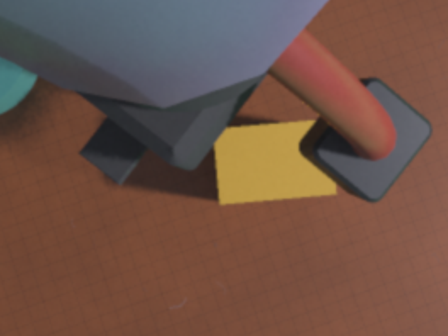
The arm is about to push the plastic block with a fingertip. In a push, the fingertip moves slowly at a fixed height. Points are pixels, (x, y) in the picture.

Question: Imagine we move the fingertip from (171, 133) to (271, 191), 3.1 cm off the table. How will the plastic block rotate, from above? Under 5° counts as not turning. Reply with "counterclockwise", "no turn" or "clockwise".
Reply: counterclockwise
